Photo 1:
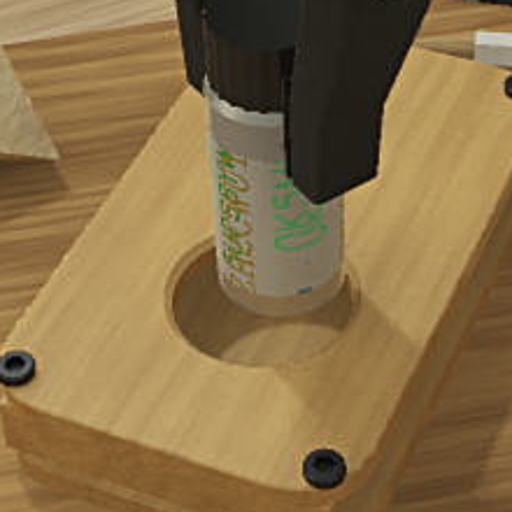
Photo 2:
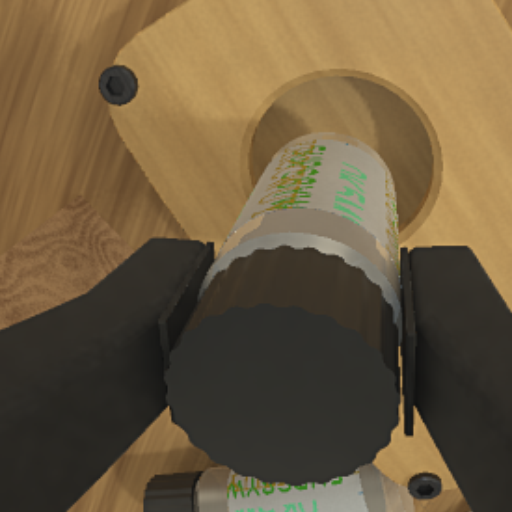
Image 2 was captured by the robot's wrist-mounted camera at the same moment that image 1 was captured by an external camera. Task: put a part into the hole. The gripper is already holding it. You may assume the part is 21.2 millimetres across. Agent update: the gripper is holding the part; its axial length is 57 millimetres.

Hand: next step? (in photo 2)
It's lined up and straight, so guide it straight in.

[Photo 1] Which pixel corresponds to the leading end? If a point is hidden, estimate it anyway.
(282, 278)

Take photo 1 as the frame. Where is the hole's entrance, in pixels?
(262, 293)

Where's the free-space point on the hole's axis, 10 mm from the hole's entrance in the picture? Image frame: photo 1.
(259, 250)

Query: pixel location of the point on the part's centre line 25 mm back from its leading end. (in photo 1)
(276, 167)

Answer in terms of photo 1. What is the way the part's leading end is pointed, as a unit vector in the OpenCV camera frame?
[0.06, 0.79, 0.61]

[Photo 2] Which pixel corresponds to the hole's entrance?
(340, 169)

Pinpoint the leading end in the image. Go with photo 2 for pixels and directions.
(328, 192)

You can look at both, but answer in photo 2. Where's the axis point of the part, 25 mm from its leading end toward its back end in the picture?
(314, 255)

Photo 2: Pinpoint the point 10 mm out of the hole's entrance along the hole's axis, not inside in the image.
(336, 188)

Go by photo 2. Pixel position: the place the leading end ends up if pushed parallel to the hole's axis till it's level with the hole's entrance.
(330, 186)

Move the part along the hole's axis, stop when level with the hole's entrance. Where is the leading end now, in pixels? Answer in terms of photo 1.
(282, 291)
